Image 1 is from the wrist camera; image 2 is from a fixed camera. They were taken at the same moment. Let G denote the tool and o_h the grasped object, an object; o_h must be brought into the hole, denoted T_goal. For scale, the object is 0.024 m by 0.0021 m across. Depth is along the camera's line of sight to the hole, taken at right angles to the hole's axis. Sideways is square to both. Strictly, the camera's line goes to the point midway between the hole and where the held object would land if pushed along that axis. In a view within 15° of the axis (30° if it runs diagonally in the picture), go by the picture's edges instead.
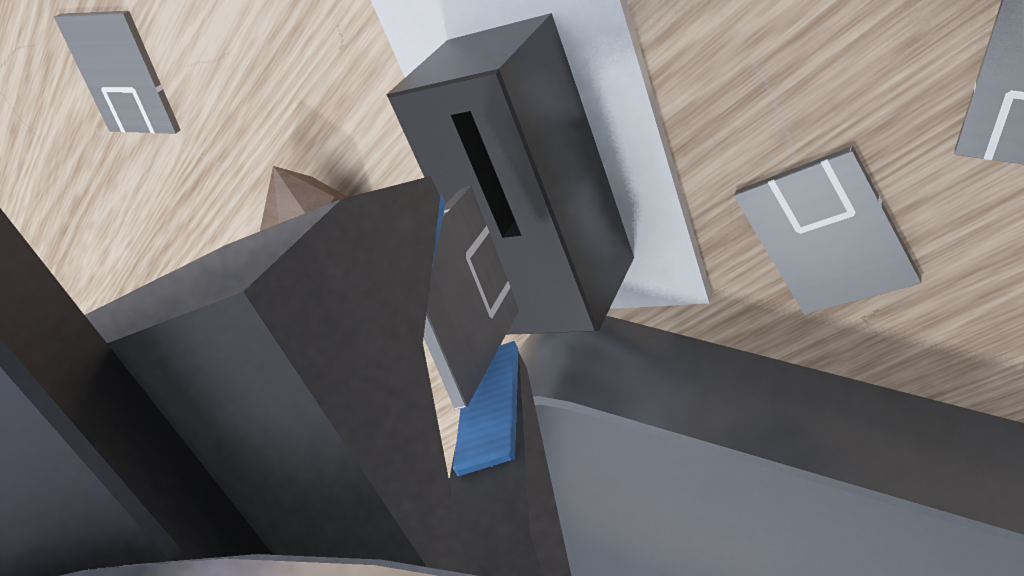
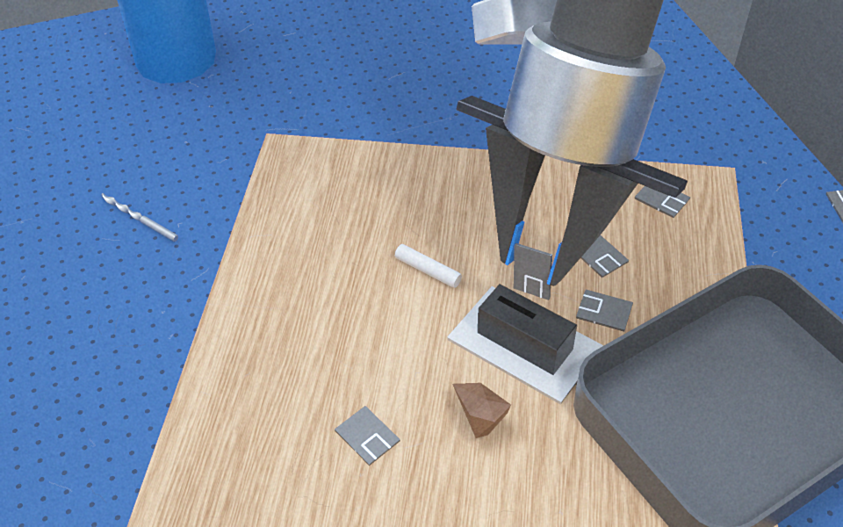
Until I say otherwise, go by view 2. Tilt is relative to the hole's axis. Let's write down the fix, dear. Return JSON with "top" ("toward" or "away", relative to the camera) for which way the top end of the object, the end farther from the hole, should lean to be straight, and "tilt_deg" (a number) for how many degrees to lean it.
{"top": "toward", "tilt_deg": 15}

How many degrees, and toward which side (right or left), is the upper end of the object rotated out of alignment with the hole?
3° to the left

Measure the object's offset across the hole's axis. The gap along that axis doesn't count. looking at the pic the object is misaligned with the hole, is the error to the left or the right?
to the right

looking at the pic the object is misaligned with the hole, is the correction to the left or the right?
to the left

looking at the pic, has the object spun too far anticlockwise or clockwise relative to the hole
anticlockwise

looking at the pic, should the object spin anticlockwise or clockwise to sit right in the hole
clockwise

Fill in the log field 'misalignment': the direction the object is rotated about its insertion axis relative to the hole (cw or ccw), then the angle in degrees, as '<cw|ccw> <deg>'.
ccw 3
